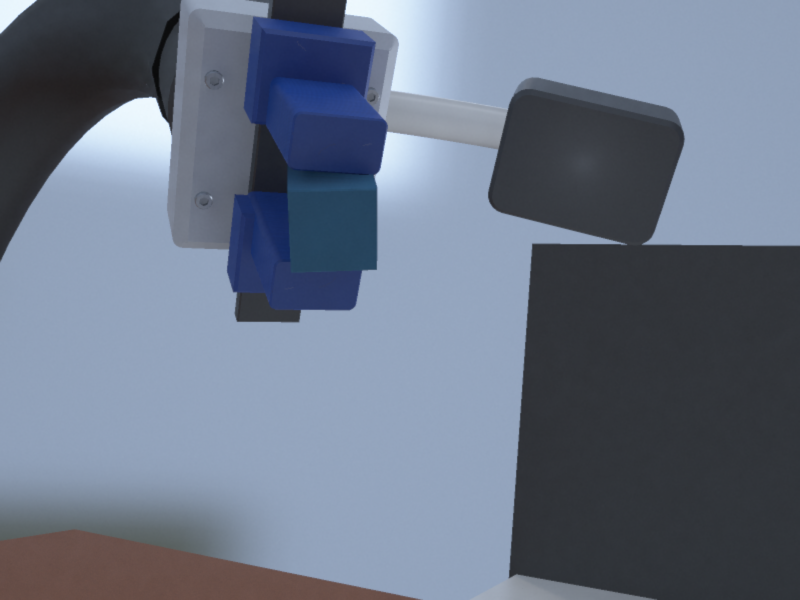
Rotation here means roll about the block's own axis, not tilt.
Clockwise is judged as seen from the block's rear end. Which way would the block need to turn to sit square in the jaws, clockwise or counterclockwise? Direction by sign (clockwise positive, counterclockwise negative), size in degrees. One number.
-9
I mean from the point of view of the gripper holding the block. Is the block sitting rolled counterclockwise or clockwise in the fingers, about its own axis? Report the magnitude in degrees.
9 degrees clockwise
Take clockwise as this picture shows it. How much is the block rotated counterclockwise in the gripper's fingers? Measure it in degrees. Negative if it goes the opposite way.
9
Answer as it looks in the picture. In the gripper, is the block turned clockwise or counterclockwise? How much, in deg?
9 degrees counterclockwise
